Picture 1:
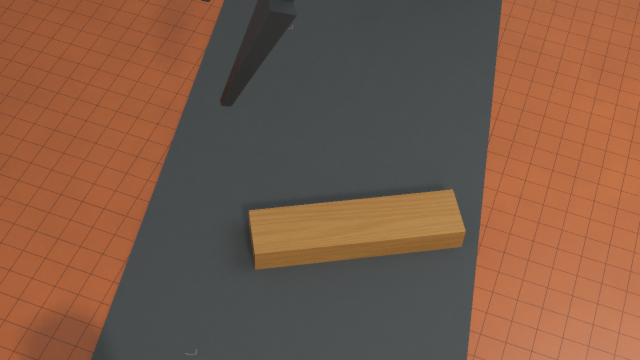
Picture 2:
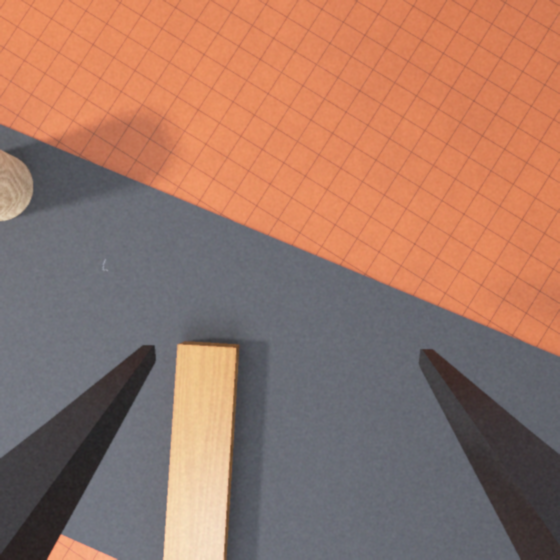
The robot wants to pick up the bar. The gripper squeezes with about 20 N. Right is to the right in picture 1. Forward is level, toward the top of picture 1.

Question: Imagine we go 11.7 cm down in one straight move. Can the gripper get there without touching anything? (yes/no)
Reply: yes
